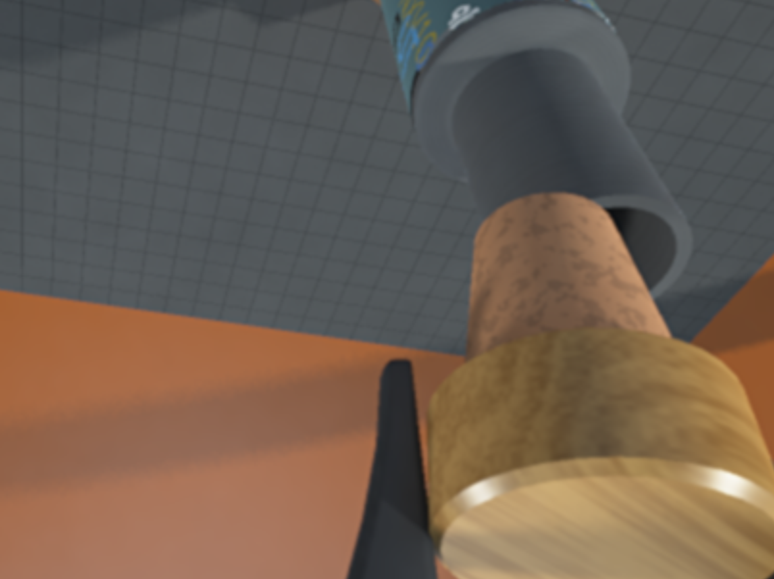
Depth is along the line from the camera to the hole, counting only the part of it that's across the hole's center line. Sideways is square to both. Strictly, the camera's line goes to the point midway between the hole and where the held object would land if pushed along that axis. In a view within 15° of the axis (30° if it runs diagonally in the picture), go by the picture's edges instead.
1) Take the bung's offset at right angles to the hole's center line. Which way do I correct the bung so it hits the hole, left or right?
right
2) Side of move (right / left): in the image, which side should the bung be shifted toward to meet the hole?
Right
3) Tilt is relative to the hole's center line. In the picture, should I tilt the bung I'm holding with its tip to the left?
Yes
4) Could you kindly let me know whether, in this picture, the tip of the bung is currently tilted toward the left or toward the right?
The tip is tilted toward the right.
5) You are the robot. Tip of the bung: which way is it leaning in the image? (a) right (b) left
a
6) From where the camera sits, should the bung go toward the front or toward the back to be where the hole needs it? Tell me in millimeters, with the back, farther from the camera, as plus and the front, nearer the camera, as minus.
+16.5 mm
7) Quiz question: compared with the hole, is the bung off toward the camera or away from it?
Toward it
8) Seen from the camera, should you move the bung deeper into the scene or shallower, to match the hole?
Deeper
